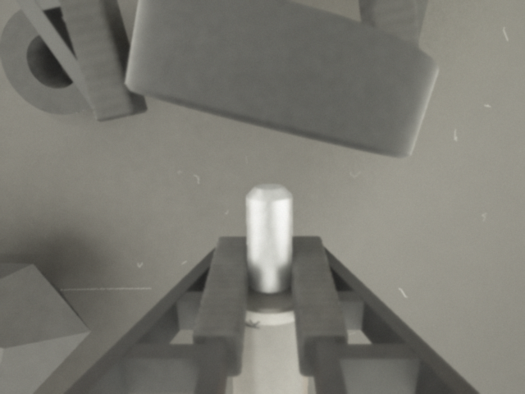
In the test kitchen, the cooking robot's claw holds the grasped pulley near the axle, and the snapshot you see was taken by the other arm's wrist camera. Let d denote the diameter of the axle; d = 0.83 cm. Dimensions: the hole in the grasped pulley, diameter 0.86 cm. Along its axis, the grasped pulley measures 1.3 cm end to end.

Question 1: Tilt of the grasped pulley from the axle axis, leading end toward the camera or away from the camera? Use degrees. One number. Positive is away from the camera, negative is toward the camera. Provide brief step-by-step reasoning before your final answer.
If it were straight, the grasped pulley would be seen about 86° from end-on
It's seen about 89° from end-on
Its rear end leans 89 - 86 = 3° away from the camera, so its leading end points toward the camera
So: -3

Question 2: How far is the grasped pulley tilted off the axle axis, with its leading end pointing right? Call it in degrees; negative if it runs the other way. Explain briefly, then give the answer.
Leading end at [268, 123]
10 mm back along its center line: [283, 63]
If it were straight, that would be at [268, 61]
The difference has a component of 15.0 px right
At about 6.07 px/mm, that's 15.0 / 6.07 = 2.5 mm
Its rear end leans asin(2.5 / 10) = 14° that way, so its leading end points left
So: -14

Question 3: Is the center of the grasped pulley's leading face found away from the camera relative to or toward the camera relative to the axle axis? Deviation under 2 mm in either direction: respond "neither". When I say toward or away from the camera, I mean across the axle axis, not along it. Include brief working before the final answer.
Leading end at [268, 123], axle at [269, 186]
Gap along the axis ≈ 11.1 mm
Pushed straight on, it lands at [269, 186]
Its miss has a component of 0.0 px away from the camera
Scale that way ≈ 1.25 px/mm
Offset = 0.0 / 1.25 = 0.0 mm
So: neither
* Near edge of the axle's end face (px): [269, 189]
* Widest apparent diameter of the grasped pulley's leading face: 293 px
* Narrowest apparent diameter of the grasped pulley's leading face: 9 px
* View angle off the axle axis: 77°
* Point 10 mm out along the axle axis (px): [268, 129]
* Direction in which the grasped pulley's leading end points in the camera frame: [-0.24, 0.95, 0.21]
